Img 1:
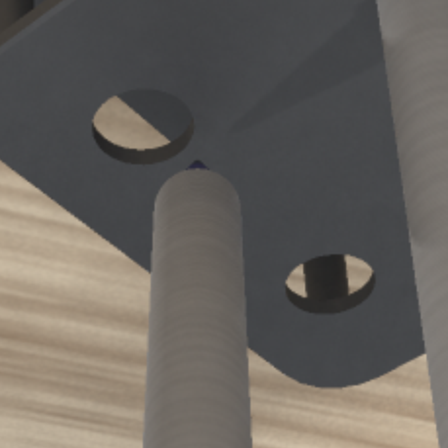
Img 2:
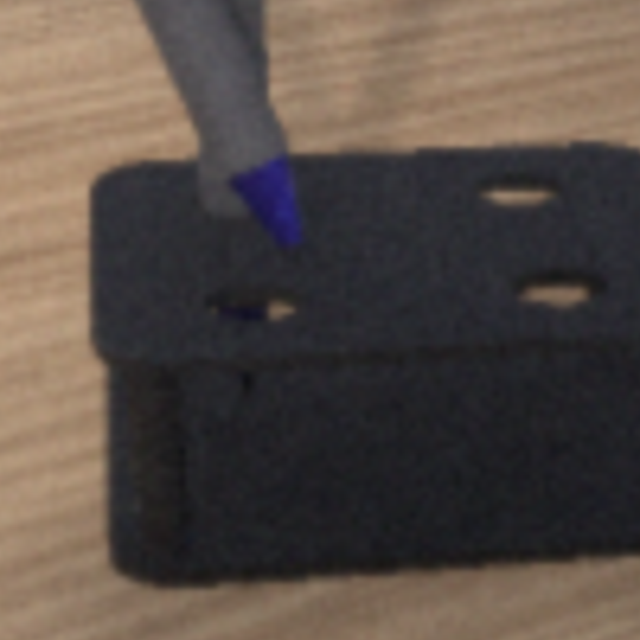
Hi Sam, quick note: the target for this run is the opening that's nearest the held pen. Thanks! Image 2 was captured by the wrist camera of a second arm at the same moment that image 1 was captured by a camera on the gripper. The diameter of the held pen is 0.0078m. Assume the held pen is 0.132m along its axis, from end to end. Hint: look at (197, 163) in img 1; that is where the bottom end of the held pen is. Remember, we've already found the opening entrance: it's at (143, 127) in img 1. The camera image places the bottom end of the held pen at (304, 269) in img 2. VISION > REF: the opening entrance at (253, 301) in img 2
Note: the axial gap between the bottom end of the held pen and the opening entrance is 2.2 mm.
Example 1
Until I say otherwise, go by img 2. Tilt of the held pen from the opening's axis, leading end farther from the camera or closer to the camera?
Closer

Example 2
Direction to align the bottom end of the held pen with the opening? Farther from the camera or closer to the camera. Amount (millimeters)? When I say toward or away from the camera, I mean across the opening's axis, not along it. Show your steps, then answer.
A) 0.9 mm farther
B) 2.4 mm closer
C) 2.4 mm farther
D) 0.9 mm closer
Img 2: leading end at (304, 269), opening at (253, 301)
Img 1: leading end at (197, 163), opening at (143, 127)
Let g be the gap along the axis, d the offset away from img 2's camera, and s the offset to the right in img 2
s ≈ 5.1 mm
In img 2 it looks 2.9 mm out along the axis: 0.93 g + 0.36 d = 2.9
In img 1 it looks 4.9 mm across the axis (right is positive): 0.81 d + 0.58 s = 4.9
Solving: g = 2.2 mm, d = 2.4 mm
Answer: B

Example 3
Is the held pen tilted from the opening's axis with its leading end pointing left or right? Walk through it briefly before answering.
Leading end at (304, 269)
20 mm back along its center line: (216, 81)
If it were straight, that would be at (295, 72)
The difference has a component of 79.6 px left
At about 10.57 px/mm, that's 79.6 / 10.57 = 7.5 mm
Its back end leans asin(7.5 / 20) = 22° that way, so its leading end points right
Answer: Right

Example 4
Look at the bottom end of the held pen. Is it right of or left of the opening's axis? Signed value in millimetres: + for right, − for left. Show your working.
Leading end at (304, 269), opening at (253, 301)
Gap along the axis ≈ 2.2 mm
Pushed straight in, it lands at (305, 290)
Its miss has a component of 52.3 px right
Scale that way ≈ 10.31 px/mm
Offset = 52.3 / 10.31 = 5.1 mm
Answer: 5.1
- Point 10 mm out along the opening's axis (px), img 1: (147, 210)
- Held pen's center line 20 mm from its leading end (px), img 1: (197, 251)
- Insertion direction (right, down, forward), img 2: [-0.02, 0.90, 0.43]
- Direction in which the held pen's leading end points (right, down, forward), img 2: [0.39, 0.89, 0.25]
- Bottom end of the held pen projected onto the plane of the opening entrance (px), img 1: (196, 146)

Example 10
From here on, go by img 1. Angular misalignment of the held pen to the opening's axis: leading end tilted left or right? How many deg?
2° right

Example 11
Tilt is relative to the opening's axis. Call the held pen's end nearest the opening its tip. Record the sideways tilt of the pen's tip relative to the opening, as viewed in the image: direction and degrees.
Right, 2°
